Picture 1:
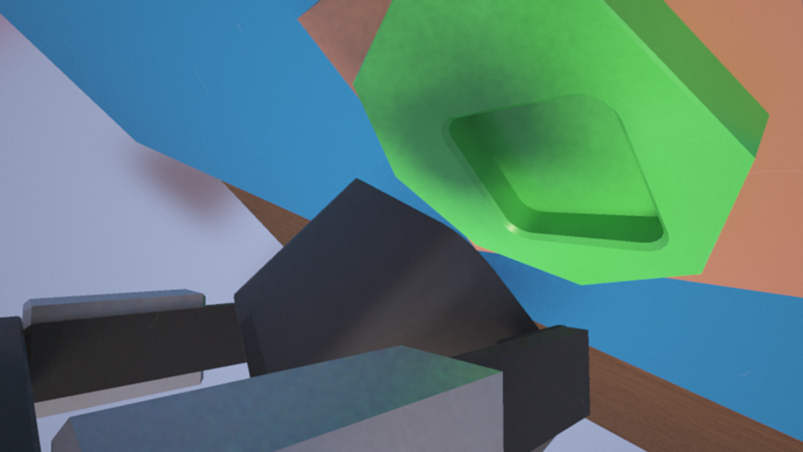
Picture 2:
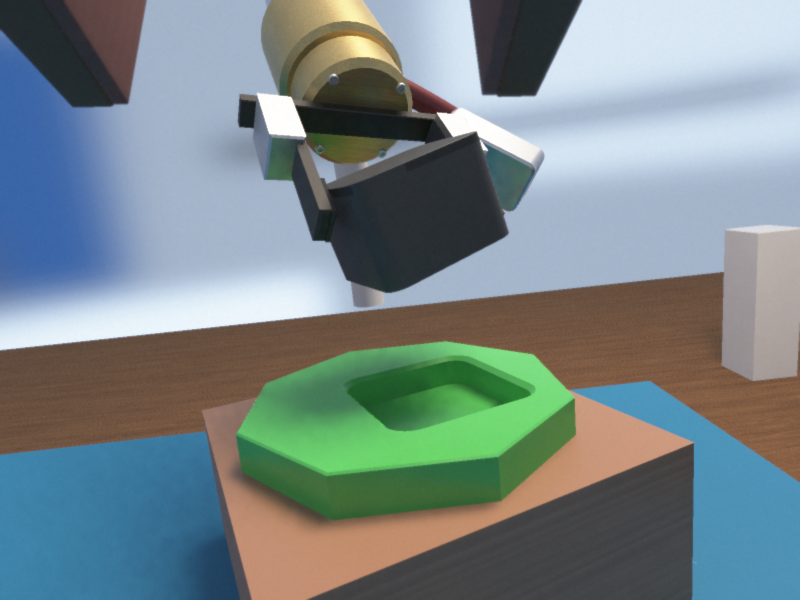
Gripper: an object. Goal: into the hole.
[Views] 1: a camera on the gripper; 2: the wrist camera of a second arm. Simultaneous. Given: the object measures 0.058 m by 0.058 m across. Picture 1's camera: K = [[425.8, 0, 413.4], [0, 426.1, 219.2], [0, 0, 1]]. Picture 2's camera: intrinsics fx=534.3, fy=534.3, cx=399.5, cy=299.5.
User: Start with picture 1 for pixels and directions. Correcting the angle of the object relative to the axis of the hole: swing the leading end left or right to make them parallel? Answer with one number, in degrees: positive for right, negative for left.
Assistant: -12
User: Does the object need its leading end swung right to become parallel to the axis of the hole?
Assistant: no
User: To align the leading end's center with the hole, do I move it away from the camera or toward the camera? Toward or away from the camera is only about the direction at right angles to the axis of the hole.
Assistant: away
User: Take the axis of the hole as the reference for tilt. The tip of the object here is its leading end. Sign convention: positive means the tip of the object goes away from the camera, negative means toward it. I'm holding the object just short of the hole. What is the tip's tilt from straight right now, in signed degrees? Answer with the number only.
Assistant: -12
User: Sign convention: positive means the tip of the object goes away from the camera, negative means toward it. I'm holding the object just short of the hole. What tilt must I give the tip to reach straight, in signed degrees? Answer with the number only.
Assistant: 12
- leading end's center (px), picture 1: (461, 278)
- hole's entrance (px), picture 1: (545, 183)
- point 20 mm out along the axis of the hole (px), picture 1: (518, 229)
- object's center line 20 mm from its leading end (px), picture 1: (403, 339)
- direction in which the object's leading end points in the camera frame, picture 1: [0.70, -0.70, 0.15]
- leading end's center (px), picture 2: (422, 256)
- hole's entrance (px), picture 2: (433, 386)
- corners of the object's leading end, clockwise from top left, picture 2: (341, 278), (444, 228), (516, 231), (393, 295)
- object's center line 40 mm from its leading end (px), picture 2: (389, 166)
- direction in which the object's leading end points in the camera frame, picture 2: [0.35, 0.89, 0.30]
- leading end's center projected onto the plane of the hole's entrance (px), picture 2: (433, 369)
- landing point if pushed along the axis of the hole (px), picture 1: (548, 138)
